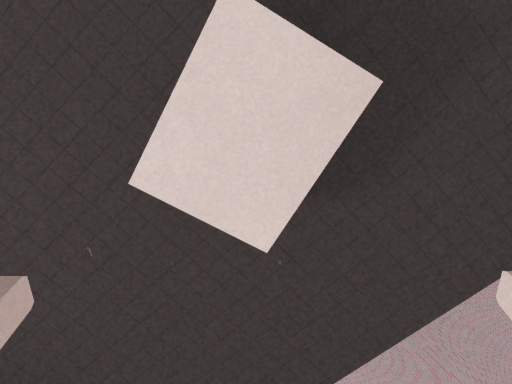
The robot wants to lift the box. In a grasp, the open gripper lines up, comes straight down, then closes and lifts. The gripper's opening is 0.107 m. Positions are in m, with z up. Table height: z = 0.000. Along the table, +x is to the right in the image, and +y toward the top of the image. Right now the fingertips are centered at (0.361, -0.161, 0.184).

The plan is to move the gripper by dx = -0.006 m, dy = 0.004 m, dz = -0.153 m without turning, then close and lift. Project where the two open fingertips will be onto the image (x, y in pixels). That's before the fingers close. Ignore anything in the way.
(157, 120) and (344, 117)

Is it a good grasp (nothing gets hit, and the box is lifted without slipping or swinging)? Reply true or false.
true

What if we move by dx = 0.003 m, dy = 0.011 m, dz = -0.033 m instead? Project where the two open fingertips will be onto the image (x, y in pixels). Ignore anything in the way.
(88, 191) and (455, 186)

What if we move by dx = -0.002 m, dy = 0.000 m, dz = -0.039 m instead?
(87, 214) and (426, 210)
